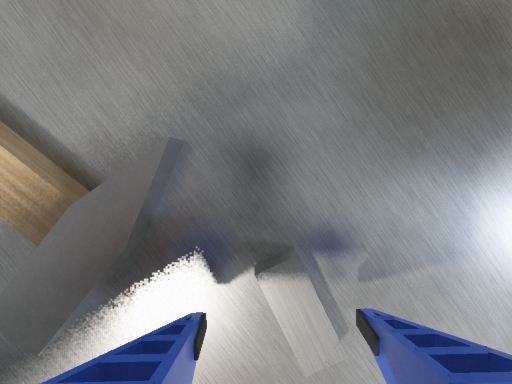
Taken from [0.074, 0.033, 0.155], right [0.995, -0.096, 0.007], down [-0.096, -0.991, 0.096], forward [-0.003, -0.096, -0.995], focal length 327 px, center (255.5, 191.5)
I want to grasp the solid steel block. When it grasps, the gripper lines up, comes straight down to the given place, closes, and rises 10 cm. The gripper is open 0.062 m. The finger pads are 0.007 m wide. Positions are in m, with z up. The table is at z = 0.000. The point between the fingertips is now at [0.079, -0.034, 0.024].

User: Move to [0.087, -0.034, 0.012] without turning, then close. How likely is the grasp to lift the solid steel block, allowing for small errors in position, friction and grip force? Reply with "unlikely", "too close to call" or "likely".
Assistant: too close to call

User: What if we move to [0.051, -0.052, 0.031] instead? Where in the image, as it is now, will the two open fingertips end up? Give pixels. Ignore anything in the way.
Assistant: [139, 379] and [294, 375]

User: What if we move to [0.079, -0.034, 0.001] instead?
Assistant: [213, 297] and [340, 294]
